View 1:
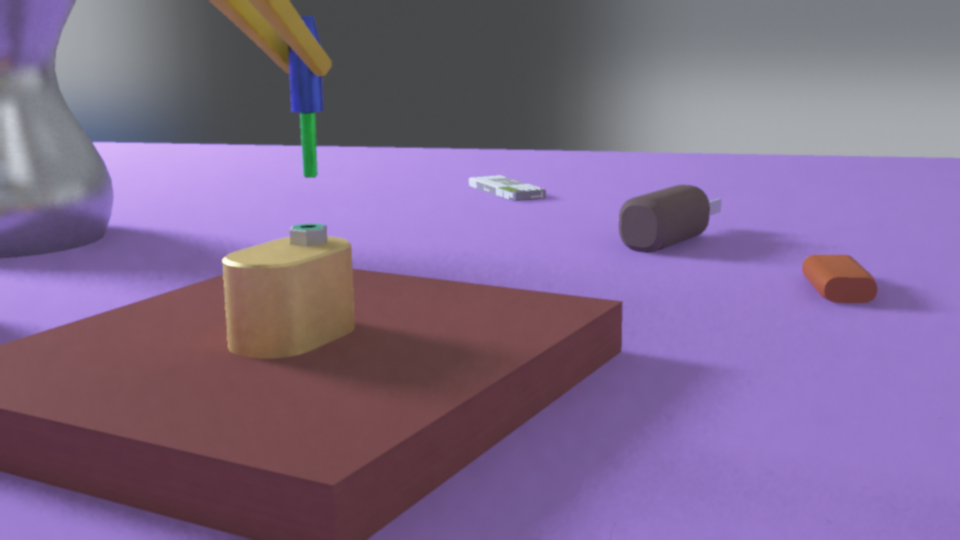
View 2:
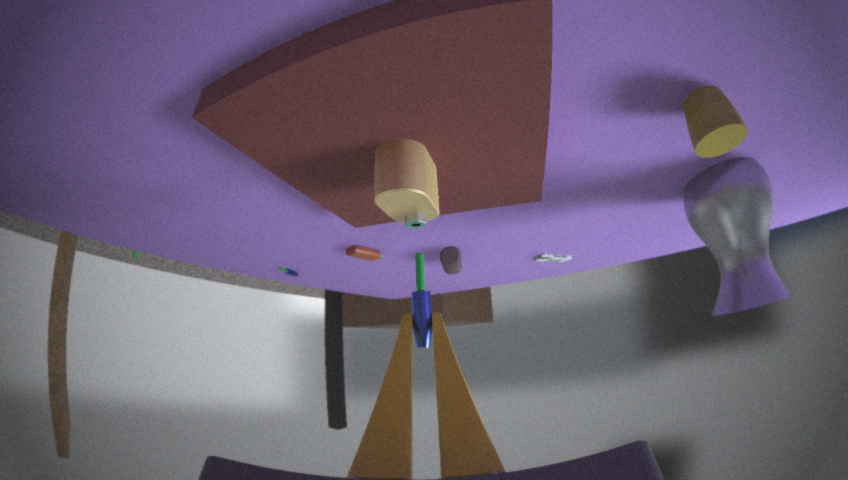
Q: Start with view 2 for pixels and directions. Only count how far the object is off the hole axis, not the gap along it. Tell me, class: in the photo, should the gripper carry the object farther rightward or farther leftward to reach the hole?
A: It should carry it farther leftward.

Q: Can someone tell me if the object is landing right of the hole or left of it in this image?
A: It's landing right of it.

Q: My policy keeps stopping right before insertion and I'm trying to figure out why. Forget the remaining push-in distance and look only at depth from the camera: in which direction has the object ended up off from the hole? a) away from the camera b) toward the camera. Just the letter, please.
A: a

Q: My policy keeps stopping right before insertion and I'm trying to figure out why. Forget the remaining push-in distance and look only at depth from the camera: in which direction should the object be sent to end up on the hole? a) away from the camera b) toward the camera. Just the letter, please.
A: b
